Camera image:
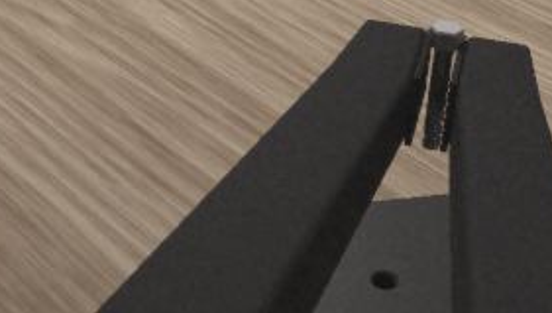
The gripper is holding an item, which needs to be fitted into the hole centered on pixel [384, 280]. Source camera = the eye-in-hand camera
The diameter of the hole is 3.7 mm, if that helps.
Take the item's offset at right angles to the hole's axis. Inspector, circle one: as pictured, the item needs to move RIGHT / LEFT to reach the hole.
Left
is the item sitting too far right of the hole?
yes
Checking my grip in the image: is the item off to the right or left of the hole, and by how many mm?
Right, 3.7 mm
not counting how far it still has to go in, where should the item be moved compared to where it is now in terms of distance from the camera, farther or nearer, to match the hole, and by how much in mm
nearer, 3.1 mm
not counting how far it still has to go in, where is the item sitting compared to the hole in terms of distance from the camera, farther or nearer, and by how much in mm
farther, 3.1 mm
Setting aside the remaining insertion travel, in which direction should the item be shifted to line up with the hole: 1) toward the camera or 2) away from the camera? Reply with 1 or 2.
1
